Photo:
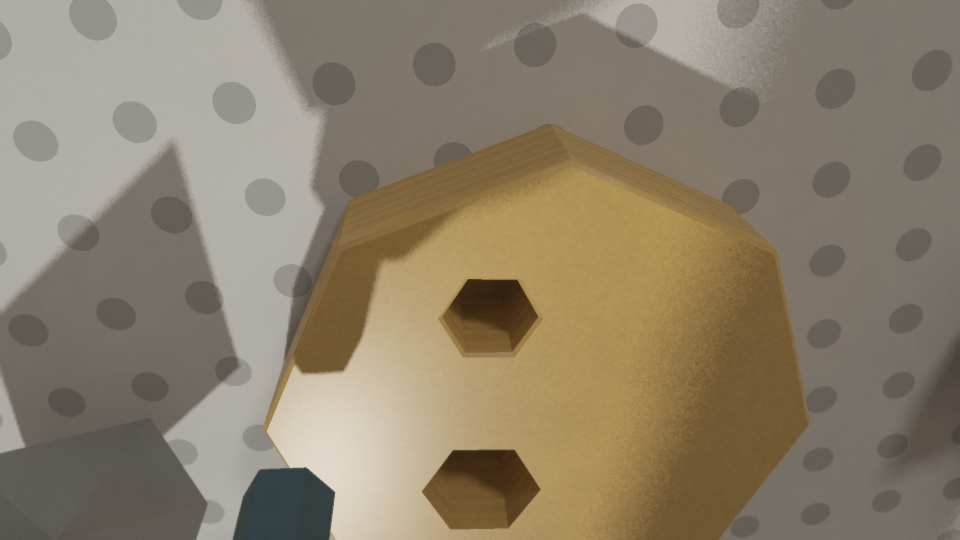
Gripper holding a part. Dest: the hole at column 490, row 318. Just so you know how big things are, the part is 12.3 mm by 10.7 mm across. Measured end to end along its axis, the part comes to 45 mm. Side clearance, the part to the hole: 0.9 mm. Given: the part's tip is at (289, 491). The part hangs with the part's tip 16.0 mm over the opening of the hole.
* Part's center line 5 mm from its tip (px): (283, 523)
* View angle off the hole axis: 30 degrees
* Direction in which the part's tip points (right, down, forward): [-0.05, -0.59, 0.81]
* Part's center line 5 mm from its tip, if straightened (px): (283, 519)
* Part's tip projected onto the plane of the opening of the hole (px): (307, 417)
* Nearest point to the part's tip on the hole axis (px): (501, 381)
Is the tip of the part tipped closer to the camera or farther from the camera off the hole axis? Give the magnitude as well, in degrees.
Closer, 10 degrees
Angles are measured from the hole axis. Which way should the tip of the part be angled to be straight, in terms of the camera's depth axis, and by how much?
Away from the camera, 10°
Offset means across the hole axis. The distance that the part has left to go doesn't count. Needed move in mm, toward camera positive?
19.5 mm
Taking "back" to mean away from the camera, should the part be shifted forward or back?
forward
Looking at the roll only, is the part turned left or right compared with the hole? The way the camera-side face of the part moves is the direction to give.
Left
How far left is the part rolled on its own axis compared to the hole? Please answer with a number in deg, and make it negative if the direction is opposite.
3
